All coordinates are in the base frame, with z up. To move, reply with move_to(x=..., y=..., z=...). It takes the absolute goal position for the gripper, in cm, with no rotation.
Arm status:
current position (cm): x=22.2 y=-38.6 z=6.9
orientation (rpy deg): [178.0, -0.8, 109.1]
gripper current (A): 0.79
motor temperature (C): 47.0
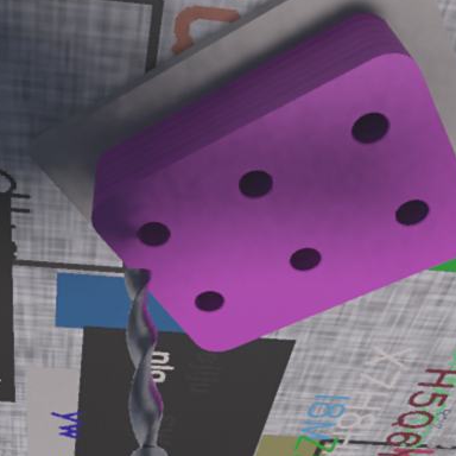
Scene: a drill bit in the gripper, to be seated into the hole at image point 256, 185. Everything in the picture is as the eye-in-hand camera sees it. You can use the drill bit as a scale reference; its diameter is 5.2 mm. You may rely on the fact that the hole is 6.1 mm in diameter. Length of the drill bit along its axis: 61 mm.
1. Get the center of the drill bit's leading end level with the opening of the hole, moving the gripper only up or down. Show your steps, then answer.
Now at x=22.2 y=-38.6 z=6.9
Move by x=0.0 y=0.0 z=-0.9
x: 22.2 + 0.0 = 22.2
y: -38.6 + 0.0 = -38.6
z: 6.9 - 0.9 = 6.0
=> move_to(x=22.2, y=-38.6, z=6.0)

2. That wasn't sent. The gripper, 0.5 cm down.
move_to(x=22.2, y=-38.6, z=6.4)
